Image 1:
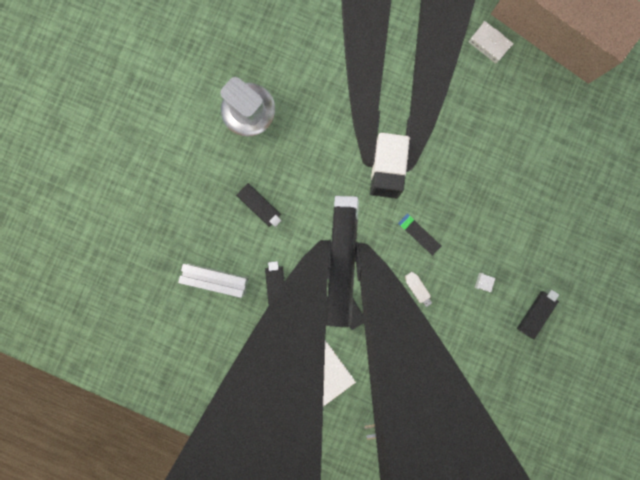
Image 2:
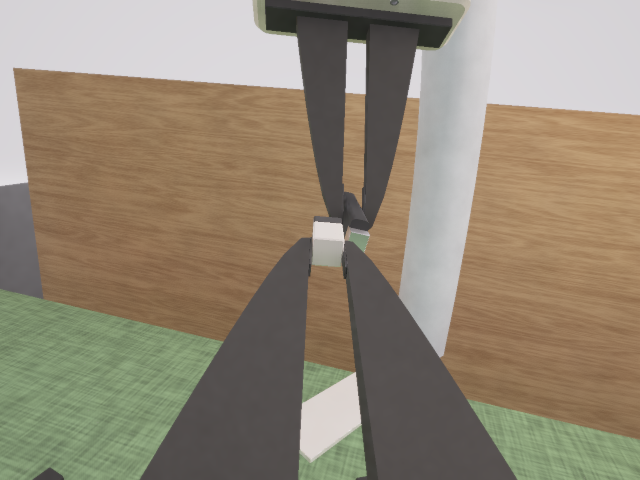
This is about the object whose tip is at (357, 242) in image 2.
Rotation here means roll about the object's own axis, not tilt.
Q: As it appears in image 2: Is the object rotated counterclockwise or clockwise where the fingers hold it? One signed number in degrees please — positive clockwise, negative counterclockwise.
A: 10
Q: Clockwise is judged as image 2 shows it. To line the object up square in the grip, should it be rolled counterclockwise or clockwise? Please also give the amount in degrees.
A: 10° counterclockwise
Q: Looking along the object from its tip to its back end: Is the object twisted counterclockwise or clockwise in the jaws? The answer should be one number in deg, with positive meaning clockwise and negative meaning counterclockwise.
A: 10
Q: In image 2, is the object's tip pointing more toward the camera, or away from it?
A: Toward
